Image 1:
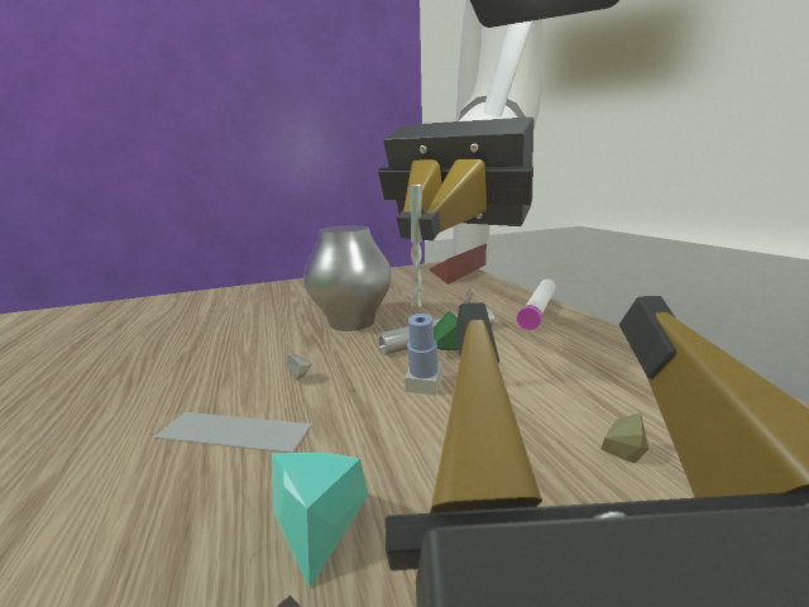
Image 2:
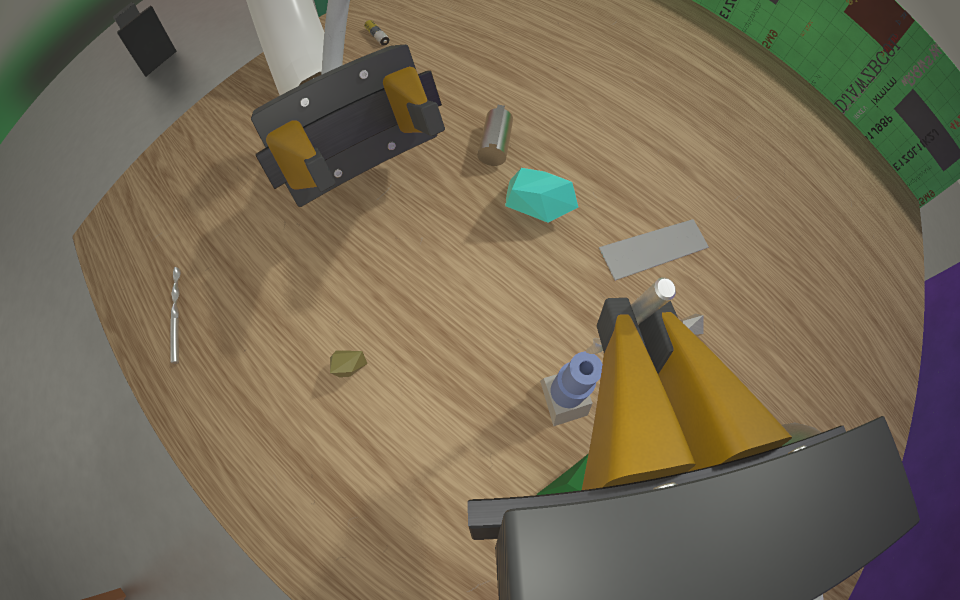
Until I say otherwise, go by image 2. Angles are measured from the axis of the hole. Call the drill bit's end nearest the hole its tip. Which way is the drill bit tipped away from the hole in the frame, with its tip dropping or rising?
rising
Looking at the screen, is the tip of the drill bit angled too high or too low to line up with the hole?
Too high
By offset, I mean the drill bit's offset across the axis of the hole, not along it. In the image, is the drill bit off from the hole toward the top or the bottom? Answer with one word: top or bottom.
top
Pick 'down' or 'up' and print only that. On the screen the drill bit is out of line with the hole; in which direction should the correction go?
down
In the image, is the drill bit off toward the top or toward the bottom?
Top
